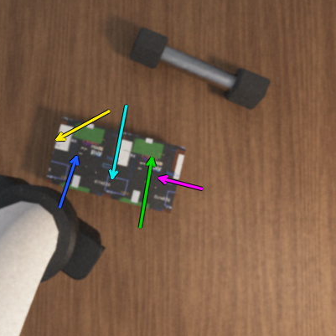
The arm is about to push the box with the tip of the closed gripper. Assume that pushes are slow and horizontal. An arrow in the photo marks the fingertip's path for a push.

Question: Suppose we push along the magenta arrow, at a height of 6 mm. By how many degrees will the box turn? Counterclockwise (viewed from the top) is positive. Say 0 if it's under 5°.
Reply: 0
